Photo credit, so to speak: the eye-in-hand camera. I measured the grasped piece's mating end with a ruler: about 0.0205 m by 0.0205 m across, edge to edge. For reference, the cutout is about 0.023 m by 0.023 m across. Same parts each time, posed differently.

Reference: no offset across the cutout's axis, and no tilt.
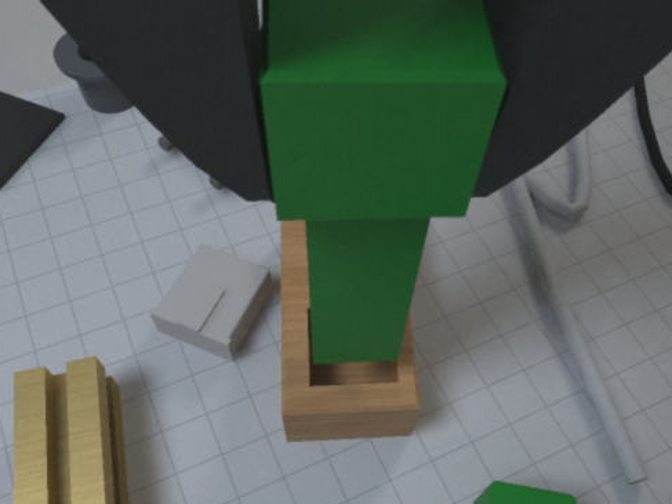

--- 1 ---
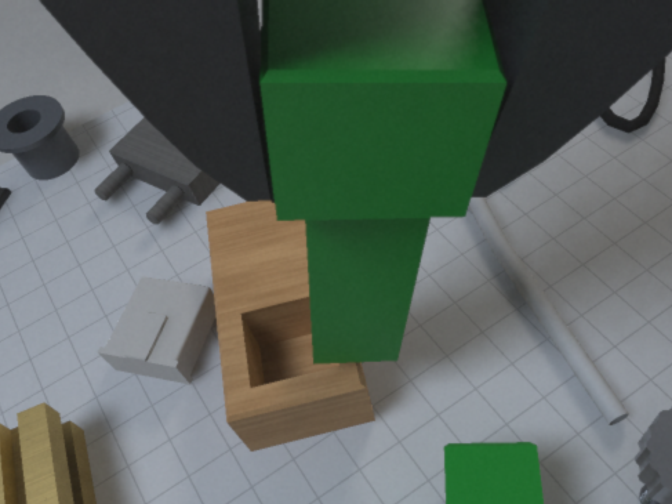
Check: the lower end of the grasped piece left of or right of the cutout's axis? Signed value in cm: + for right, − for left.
1.64
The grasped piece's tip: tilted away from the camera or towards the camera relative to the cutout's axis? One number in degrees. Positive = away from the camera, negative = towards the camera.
6
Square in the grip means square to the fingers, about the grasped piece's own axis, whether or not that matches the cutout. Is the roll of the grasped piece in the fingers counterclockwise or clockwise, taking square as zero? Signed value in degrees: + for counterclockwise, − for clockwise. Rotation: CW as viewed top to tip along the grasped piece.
0
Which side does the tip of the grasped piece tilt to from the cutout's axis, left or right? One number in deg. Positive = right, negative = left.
-8
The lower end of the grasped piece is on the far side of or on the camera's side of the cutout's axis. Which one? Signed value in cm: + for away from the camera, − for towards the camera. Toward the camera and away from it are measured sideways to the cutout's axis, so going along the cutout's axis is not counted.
-0.62
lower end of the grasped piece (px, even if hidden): (353, 327)
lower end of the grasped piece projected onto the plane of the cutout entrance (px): (355, 335)
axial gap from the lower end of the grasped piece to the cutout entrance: 0.41 cm

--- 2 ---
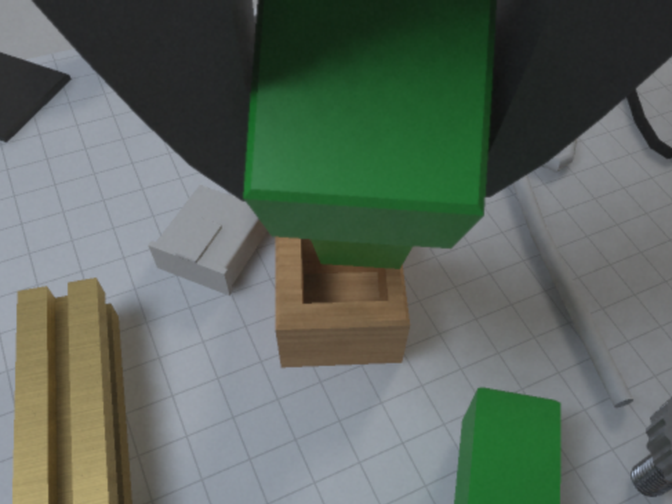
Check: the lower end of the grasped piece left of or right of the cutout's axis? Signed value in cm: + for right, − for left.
0.47
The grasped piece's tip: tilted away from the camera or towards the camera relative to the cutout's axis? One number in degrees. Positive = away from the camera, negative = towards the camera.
29
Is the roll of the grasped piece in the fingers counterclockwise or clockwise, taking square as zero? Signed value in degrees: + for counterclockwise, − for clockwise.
-6
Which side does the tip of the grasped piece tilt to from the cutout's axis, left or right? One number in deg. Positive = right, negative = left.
1
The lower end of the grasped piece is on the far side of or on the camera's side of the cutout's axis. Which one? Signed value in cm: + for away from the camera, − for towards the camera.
0.39
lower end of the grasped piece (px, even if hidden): (363, 228)
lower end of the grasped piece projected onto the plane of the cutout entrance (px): (361, 256)
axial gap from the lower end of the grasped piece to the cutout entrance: 1.22 cm

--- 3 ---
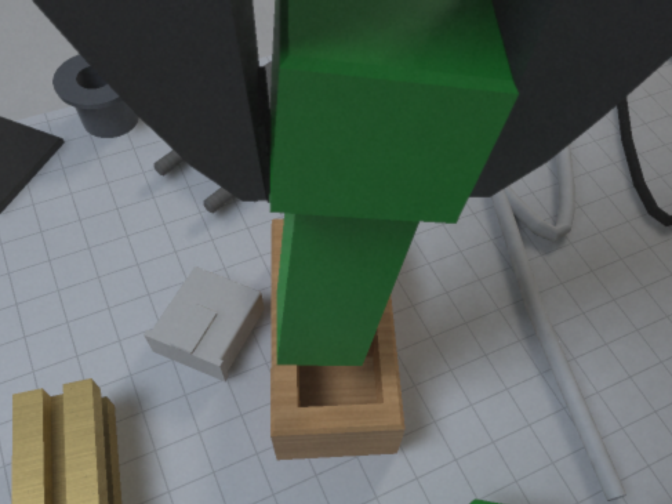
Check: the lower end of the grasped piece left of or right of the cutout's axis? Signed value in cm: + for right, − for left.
-0.54
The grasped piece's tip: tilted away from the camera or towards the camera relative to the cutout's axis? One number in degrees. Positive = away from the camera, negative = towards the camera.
0
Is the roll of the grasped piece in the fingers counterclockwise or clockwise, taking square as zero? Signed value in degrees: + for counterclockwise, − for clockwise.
0
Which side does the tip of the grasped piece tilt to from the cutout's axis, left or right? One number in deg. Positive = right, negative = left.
-7
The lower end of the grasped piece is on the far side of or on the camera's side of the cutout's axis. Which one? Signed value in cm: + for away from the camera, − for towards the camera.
0.13
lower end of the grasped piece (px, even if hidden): (318, 330)
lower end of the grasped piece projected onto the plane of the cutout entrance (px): (319, 362)
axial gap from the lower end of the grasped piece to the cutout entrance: 1.83 cm

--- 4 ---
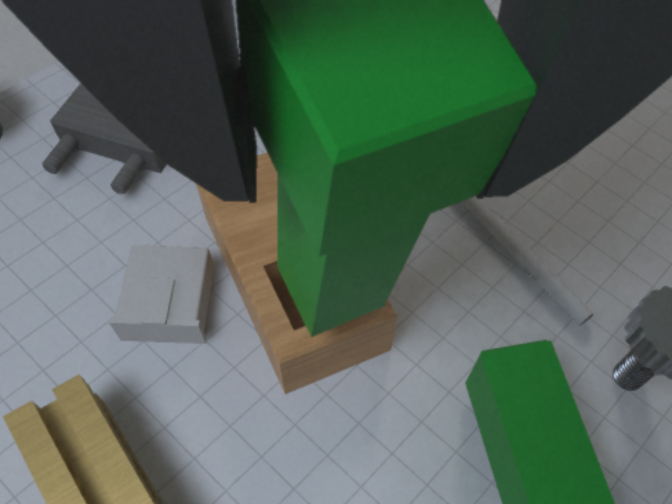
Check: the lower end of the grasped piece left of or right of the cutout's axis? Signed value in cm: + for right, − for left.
0.39
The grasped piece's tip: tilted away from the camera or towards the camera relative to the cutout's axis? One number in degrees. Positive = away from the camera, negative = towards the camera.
11
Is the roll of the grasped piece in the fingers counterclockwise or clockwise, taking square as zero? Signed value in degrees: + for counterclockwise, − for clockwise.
23
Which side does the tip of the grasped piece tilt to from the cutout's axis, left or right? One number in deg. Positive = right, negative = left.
-4
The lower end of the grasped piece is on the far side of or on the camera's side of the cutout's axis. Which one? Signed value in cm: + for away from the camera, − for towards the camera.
-1.00
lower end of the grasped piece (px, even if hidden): (330, 288)
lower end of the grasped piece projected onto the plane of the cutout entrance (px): (330, 313)
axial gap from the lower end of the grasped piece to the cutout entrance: 1.33 cm

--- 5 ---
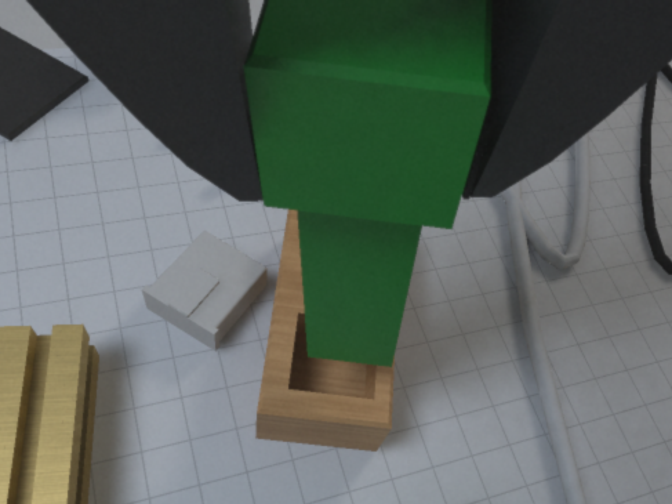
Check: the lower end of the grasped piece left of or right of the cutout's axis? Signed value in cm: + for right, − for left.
0.26
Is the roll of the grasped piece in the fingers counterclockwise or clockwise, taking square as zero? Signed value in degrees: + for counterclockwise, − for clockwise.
-10
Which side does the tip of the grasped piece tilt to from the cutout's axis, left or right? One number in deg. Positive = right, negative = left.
7
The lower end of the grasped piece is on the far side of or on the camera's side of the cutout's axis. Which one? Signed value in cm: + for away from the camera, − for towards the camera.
0.15
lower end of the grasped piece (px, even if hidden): (354, 327)
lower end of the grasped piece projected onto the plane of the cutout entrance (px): (345, 353)
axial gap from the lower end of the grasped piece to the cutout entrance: 1.55 cm

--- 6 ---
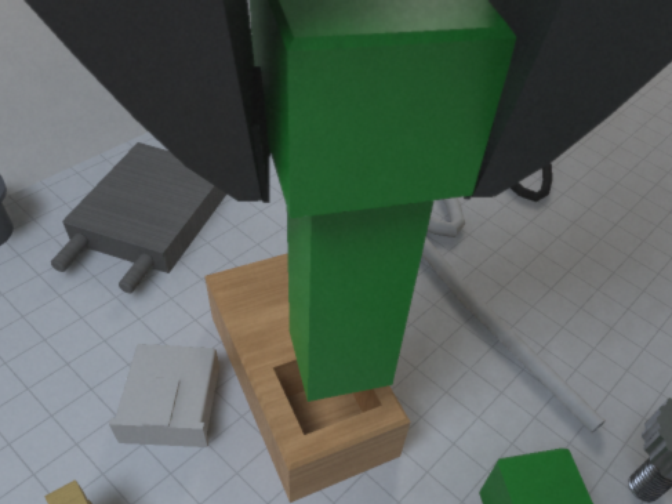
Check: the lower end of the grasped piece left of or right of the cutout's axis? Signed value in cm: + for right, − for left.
0.28
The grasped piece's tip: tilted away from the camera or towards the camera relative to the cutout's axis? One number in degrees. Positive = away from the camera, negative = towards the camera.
0
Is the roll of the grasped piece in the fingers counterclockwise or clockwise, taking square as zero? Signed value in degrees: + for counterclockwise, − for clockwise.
12
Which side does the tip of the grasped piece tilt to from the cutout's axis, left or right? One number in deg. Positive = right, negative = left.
0
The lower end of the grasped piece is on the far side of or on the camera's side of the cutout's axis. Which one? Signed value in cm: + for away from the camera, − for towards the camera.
-0.59
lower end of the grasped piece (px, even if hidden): (339, 360)
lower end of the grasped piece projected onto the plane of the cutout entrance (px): (335, 405)
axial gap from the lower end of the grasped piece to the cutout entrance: 2.14 cm

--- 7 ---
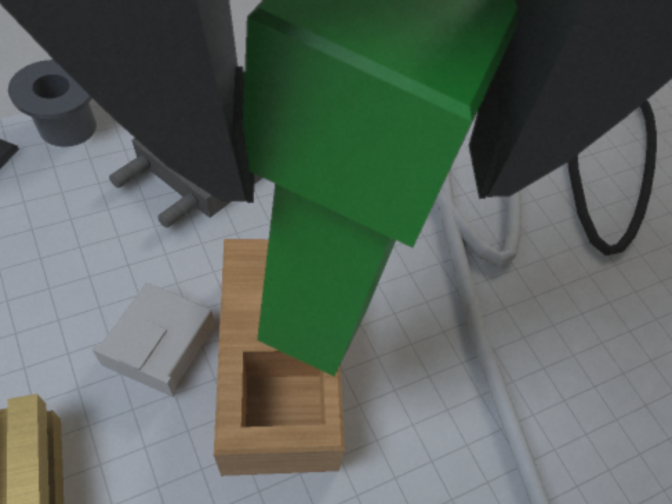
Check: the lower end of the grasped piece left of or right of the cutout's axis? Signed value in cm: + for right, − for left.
0.73
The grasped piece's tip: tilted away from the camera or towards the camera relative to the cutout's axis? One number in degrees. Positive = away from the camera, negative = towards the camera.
0
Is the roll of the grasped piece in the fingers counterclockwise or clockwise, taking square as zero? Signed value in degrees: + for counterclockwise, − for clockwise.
-26
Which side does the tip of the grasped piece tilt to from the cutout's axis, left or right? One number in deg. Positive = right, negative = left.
-5
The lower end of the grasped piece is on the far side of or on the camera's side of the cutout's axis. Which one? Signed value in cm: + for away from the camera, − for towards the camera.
0.45
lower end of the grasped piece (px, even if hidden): (312, 327)
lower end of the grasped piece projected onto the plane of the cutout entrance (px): (309, 373)
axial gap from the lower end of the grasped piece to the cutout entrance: 2.77 cm
